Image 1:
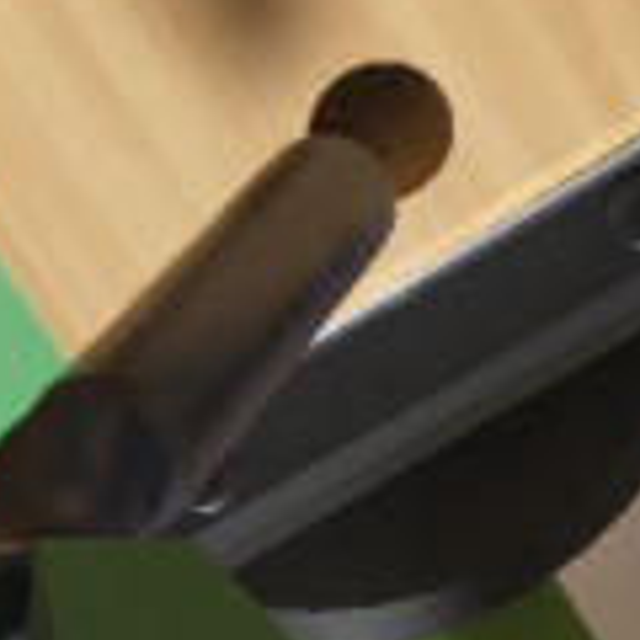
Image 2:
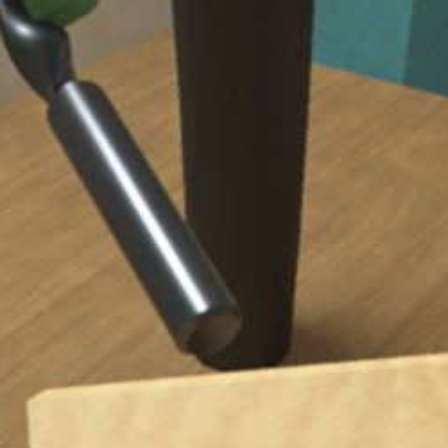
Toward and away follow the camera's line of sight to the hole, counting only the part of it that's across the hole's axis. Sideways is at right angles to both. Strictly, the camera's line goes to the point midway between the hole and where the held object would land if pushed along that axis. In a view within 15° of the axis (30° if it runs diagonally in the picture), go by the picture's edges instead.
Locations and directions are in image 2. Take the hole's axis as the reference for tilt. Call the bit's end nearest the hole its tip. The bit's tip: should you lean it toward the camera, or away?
away
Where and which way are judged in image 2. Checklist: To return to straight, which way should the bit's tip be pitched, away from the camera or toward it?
The tip should be pitched 7° away from the camera.
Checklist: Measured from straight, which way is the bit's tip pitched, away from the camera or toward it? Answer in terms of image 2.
The tip is pitched 7° toward the camera.
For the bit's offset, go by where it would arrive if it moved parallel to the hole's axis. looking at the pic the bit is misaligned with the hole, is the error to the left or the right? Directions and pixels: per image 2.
to the left
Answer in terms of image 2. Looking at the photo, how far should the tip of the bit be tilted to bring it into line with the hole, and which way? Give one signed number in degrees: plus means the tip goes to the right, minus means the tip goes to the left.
-21°
